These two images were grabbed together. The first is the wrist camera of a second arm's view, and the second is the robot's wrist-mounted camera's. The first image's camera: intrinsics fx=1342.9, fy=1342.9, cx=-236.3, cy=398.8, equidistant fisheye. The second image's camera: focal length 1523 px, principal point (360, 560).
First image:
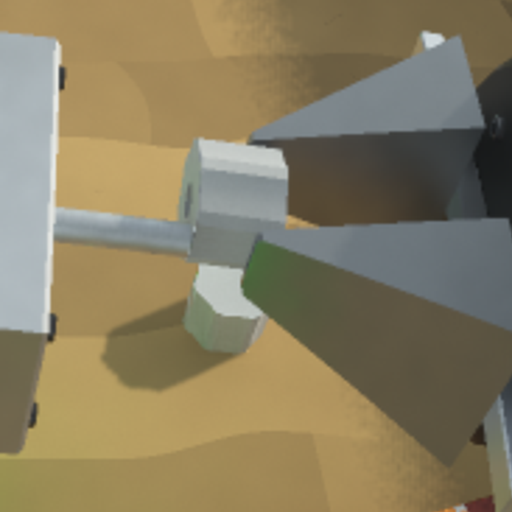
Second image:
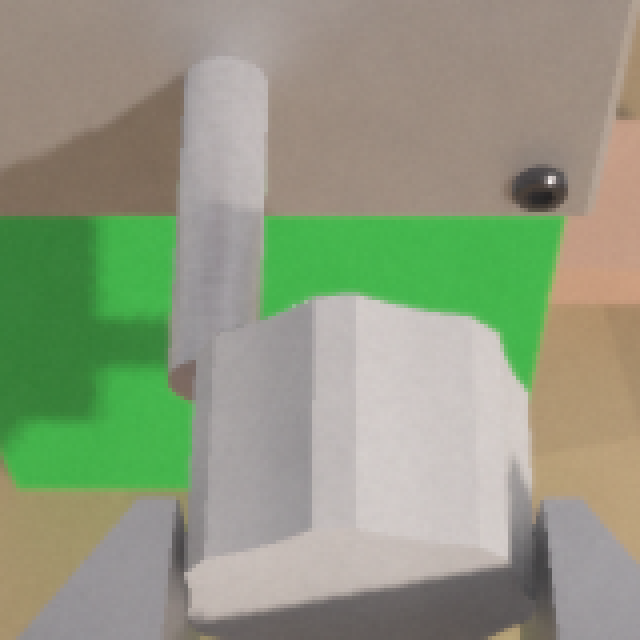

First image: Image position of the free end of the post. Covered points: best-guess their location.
(188, 240)

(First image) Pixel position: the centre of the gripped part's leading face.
(188, 200)

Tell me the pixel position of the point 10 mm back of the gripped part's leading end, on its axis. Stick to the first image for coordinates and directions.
(237, 207)

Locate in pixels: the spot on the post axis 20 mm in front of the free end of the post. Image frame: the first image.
(288, 253)

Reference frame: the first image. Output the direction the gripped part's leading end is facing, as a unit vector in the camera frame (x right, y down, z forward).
[-0.98, -0.11, 0.13]

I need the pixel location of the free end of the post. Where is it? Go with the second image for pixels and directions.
(213, 382)

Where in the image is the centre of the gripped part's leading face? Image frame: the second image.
(356, 388)

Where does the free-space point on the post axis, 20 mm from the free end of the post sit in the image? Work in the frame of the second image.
(201, 639)

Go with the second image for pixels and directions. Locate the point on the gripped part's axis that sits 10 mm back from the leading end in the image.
(356, 511)

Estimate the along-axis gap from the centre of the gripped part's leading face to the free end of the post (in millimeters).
0.4

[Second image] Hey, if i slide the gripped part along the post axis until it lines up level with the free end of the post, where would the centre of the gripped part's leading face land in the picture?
(356, 383)

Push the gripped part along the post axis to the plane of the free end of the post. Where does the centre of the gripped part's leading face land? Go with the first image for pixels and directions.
(186, 200)

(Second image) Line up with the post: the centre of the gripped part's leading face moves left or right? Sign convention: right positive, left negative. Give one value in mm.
-10.4

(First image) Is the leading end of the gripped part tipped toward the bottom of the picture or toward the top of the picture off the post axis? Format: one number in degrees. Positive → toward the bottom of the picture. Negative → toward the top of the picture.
0
